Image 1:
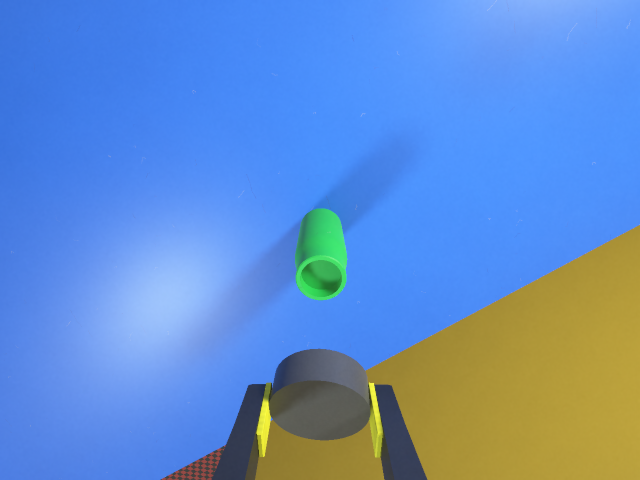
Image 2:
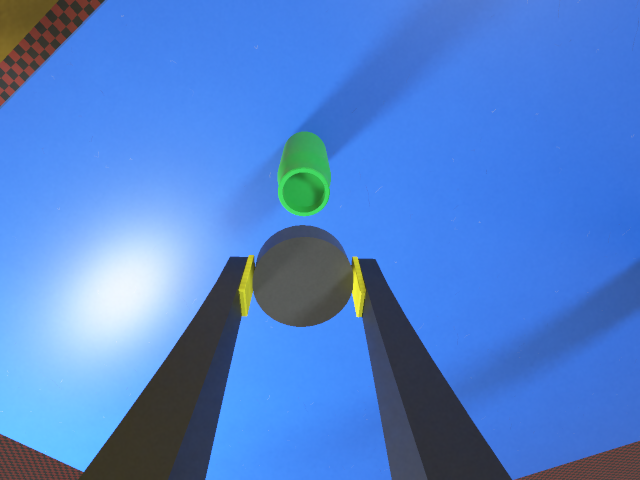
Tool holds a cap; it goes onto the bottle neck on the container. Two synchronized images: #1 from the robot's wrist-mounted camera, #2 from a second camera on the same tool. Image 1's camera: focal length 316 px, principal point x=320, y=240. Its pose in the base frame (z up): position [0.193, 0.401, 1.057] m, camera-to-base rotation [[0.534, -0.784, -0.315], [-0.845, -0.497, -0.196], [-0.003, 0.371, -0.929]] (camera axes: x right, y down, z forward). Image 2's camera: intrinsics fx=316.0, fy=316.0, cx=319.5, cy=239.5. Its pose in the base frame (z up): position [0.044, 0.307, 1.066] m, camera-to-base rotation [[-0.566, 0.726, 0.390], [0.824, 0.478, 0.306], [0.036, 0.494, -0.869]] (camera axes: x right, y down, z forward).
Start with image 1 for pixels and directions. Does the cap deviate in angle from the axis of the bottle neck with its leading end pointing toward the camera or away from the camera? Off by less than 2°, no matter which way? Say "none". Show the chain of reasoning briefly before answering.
Leading end at x=321, y=379
10 mm back along its center line: x=319, y=403
If it were straight, that would be at x=321, y=400
The difference has a component of 3.0 px away from the camera
At about 1.93 px/mm, that's 3.0 / 1.93 = 1.6 mm
Its rear end leans asin(1.6 / 10) = 9° that way, so its leading end points toward the camera
So: toward

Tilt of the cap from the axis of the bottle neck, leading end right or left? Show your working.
Leading end at x=321, y=379
10 mm back along its center line: x=319, y=403
If it were straight, that would be at x=321, y=400
The difference has a component of 1.4 px left
At about 2.61 px/mm, that's 1.4 / 2.61 = 0.5 mm
Its rear end leans asin(0.5 / 10) = 3° that way, so its leading end points right
So: right

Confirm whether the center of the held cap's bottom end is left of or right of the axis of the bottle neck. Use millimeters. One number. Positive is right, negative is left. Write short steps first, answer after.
Leading end at x=321, y=379, bottle neck at x=321, y=279
Gap along the axis ≈ 85.5 mm
Pushed straight on, it lands at x=321, y=278
Its miss has a component of 0.0 px left
Scale that way ≈ 1.51 px/mm
Offset = 0.0 / 1.51 = 0.0 mm
So: 0.0

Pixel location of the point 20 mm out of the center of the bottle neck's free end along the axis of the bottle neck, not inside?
x=321, y=295

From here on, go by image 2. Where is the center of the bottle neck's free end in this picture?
x=304, y=193

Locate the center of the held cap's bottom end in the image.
x=302, y=268

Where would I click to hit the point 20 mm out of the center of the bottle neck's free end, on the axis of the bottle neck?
x=303, y=205

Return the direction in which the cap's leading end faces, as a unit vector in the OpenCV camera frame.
[-0.10, -0.36, 0.93]

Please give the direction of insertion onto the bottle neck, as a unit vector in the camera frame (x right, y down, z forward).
[-0.04, -0.49, 0.87]

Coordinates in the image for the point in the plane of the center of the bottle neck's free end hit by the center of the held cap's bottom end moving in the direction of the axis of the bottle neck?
x=304, y=193
